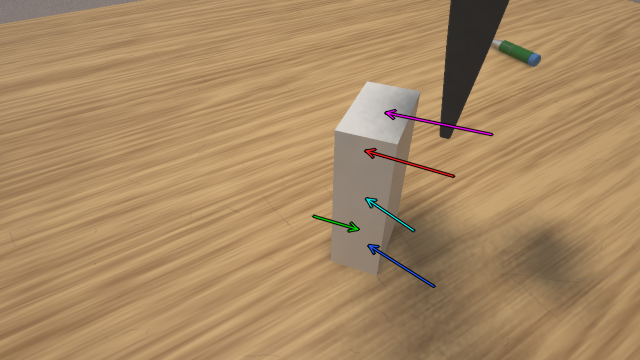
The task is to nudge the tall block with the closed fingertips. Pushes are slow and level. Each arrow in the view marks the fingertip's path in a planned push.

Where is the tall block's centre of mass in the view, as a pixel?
(372, 182)

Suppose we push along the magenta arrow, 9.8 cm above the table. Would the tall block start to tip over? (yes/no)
yes
